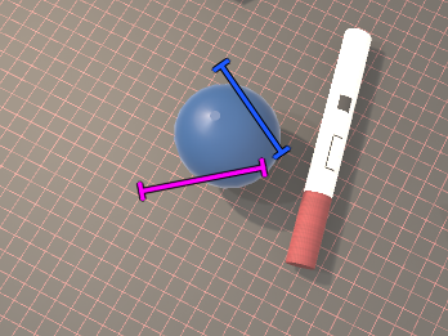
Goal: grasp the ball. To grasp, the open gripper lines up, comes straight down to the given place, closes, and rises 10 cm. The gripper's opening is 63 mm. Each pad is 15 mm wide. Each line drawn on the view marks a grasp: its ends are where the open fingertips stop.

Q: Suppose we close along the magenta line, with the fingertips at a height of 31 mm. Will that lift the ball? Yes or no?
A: No
